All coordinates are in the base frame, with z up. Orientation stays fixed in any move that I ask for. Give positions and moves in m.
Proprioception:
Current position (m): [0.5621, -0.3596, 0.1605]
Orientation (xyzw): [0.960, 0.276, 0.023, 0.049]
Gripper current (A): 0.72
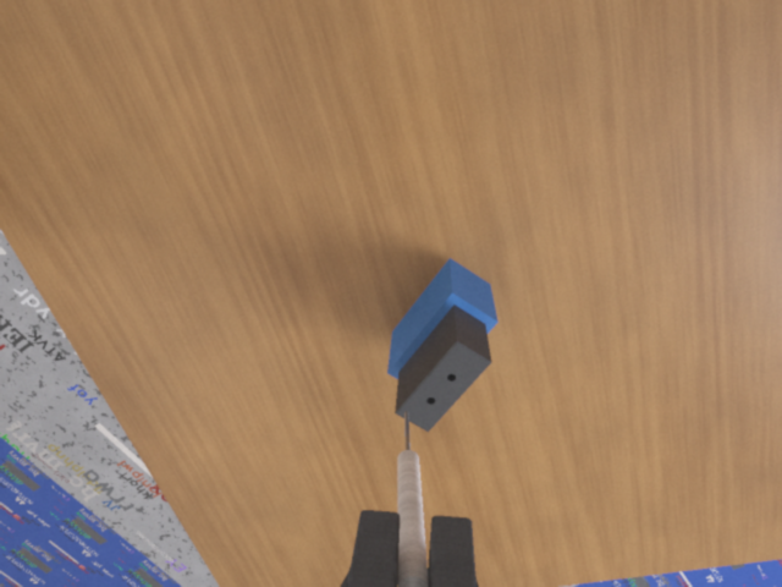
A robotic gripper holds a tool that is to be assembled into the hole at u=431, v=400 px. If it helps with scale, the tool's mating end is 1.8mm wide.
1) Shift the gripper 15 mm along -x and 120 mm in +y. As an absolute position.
[0.5471, -0.2396, 0.1605]
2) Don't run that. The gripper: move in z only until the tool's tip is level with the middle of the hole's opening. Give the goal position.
[0.5621, -0.3596, 0.1527]
